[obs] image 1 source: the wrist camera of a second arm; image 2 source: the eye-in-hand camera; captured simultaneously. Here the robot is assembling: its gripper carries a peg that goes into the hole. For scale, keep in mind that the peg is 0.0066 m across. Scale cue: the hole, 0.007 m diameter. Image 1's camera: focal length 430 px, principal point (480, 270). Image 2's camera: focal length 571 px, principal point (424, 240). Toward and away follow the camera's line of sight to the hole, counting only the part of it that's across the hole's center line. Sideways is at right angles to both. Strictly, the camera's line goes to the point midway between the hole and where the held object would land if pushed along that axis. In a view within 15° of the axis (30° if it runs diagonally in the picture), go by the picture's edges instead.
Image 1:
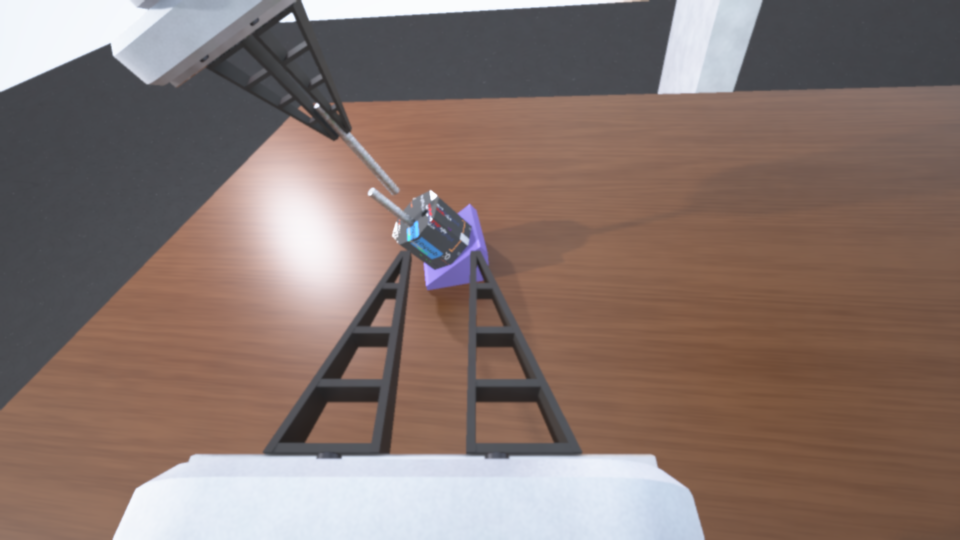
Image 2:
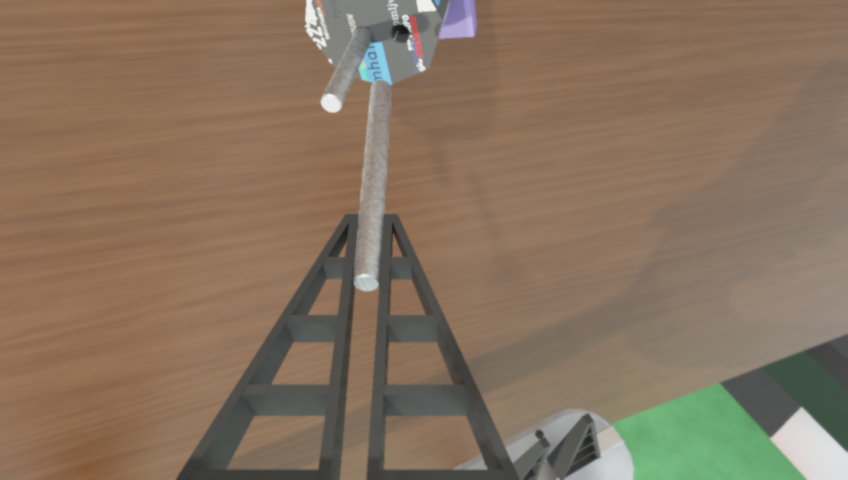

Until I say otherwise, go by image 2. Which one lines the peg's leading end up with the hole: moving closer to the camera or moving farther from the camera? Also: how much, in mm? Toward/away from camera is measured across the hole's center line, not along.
Closer, 2.5 mm
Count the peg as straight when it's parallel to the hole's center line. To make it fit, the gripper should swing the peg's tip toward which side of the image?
Right
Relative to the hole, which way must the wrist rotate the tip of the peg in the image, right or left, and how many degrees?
Right, 10 degrees
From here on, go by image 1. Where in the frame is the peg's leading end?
(396, 192)
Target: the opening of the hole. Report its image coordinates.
(424, 212)
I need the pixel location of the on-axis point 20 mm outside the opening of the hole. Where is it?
(405, 196)
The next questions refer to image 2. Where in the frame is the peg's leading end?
(381, 87)
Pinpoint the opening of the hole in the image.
(400, 34)
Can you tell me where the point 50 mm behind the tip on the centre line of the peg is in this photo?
(372, 203)
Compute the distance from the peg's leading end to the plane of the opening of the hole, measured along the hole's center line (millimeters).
28.2 mm
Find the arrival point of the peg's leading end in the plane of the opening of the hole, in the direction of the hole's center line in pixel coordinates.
(400, 40)
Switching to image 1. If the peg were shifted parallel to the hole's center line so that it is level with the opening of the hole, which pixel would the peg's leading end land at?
(424, 215)
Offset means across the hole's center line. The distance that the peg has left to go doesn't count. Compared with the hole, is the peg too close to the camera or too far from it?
Too close
